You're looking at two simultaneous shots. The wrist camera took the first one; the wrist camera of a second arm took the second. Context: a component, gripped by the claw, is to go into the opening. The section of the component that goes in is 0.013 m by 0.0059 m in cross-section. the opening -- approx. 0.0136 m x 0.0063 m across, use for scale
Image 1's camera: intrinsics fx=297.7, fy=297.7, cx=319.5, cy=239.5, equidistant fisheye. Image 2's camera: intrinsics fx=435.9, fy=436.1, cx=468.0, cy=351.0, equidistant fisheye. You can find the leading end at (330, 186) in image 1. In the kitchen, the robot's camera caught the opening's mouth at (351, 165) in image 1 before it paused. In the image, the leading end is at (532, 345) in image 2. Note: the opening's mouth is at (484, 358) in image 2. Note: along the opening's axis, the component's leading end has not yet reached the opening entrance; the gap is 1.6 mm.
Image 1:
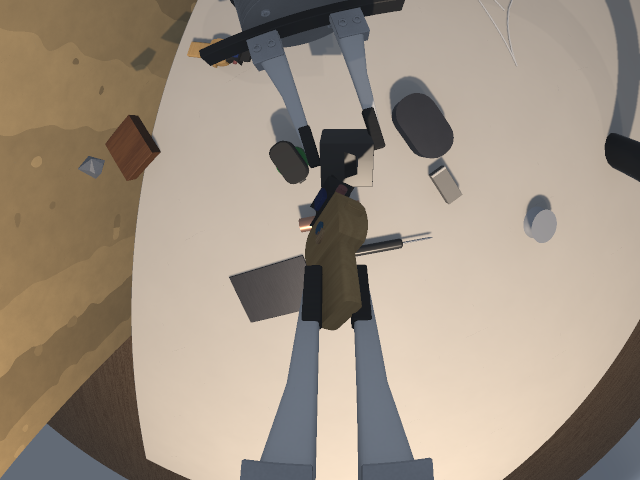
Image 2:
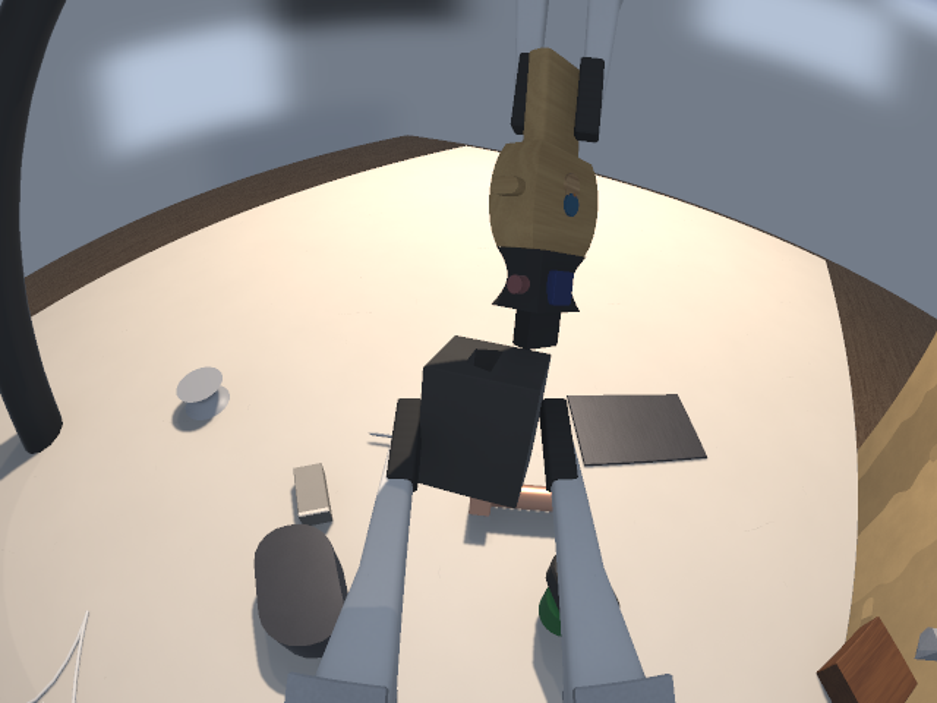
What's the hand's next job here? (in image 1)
Tilt the component's tail end 3° left and 10° toward the camera, pivoting on its leading end. Turn it 29° counterclockwise, as seen from its tail end. Move the component 10 mm right and 10 mm toward the camera. Then guide it straight in.
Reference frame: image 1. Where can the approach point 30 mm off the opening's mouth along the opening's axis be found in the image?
(354, 191)
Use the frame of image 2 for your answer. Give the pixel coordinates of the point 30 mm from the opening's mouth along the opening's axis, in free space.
(500, 225)
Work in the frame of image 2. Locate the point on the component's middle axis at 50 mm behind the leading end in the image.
(552, 142)
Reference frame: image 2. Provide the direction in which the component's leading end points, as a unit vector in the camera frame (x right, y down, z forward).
[-0.09, 0.97, 0.21]
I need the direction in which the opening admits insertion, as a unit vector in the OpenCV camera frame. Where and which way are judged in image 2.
[-0.10, 0.92, 0.37]
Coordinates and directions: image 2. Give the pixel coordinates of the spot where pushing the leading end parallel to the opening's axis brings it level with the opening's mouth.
(531, 351)
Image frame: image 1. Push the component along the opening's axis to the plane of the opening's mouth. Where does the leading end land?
(331, 184)
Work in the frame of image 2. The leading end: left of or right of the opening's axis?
Right
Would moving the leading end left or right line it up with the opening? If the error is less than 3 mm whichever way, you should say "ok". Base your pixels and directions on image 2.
Left
